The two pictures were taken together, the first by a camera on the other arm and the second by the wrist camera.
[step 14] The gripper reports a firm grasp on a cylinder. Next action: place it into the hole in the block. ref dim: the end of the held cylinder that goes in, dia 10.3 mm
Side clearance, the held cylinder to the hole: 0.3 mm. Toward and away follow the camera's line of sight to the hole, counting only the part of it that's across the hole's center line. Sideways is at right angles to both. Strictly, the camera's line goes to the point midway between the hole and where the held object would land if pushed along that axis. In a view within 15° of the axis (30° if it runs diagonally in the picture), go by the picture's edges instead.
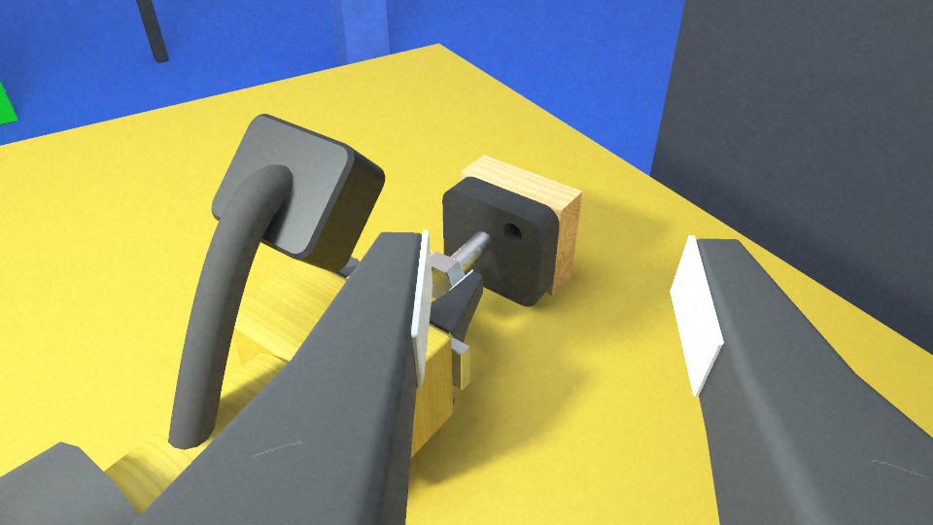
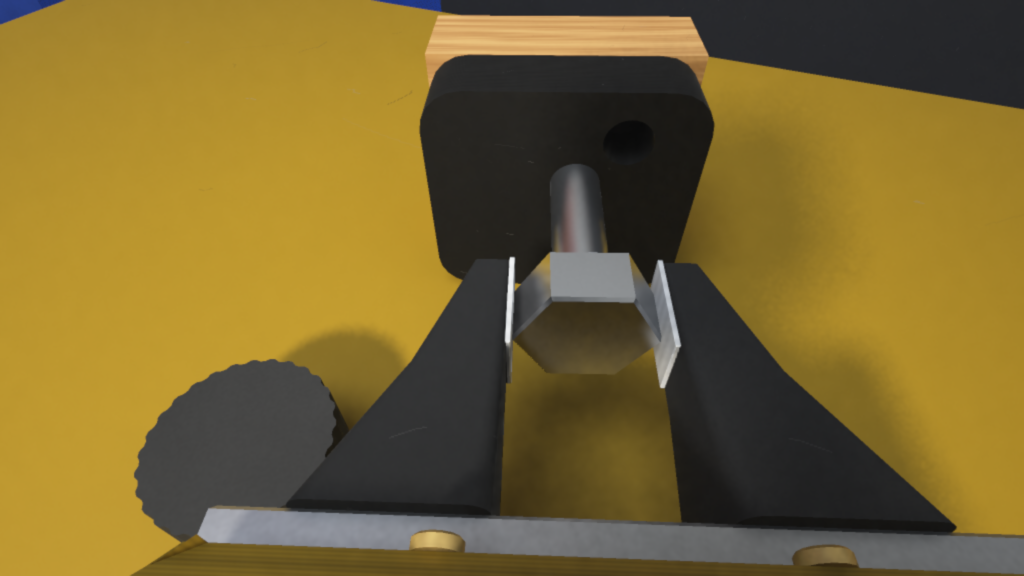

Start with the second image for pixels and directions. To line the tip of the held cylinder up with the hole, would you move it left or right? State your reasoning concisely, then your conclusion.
Tip at (574,179), hole at (628,143)
Gap along the axis ≈ 6.8 mm
Pushed straight in, it lands at (572,160)
Its miss has a component of 57.7 px left
Scale that way ≈ 4.72 px/mm
Offset = 57.7 / 4.72 = 12.2 mm
=> Right
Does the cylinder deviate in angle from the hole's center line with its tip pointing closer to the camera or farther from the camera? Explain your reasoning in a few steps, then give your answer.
Tip at (574,179)
30 mm back along its center line: (582,289)
If it were straight, that would be at (581,284)
The difference has a component of 5.0 px farther from the camera
At about 3.89 px/mm, that's 5.0 / 3.89 = 1.3 mm
Its tail end leans asin(1.3 / 30) = 2° that way, so its tip points closer to the camera
=> Closer
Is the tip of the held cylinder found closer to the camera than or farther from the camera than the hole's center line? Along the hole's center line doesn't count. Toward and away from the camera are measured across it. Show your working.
The second image: tip at (574,179), hole at (628,143)
The first image: tip at (485,238), hole at (512,232)
Let g be the gap along the axis, d the offset away from the second image's camera, and s the offset to the right in the second image
s ≈ -12.2 mm
In the second image it looks 4.5 mm out along the axis: 0.56 g + 0.83 d + 0.08 s = 4.5
In the first image it looks -6.8 mm across the axis (down is positive): 0.74 d + 0.67 s = -6.8
Solving: g = 7.0 mm, d = 1.9 mm
=> Farther
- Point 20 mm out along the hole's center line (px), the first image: (489,252)
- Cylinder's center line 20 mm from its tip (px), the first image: (462,260)
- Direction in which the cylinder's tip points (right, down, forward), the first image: [0.58, -0.54, 0.60]
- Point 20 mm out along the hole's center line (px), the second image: (640,202)
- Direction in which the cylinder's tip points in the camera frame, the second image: [0.03, -0.76, 0.65]
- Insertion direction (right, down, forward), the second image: [0.04, -0.73, 0.68]
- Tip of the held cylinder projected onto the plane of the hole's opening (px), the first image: (493,232)
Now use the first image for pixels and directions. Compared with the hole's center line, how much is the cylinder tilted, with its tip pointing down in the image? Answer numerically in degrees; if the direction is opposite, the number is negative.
-2
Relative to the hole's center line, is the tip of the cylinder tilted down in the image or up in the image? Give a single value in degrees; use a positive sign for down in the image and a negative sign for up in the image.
-2
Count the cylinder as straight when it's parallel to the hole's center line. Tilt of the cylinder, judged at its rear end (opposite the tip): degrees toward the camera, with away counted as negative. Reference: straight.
-2°
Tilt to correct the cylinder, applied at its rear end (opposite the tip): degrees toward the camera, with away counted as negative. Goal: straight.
2°
